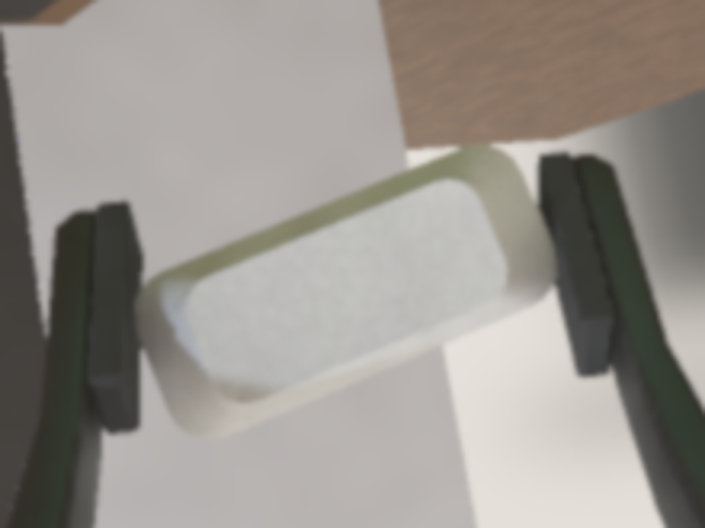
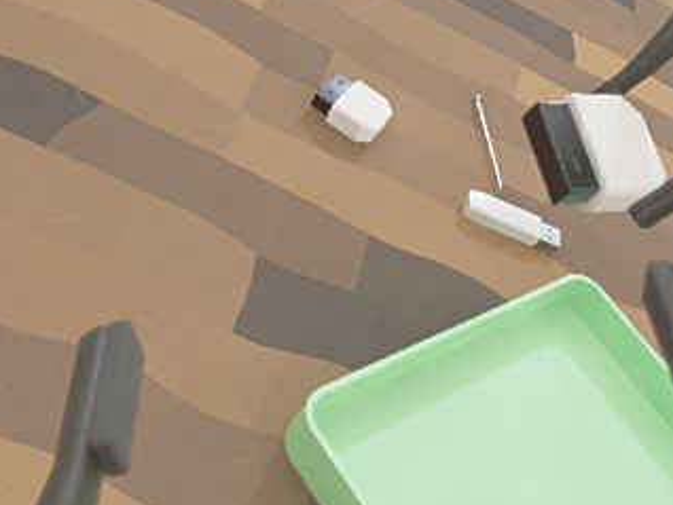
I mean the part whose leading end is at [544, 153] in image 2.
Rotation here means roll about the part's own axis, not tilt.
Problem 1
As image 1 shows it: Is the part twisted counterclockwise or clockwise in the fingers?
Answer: counterclockwise
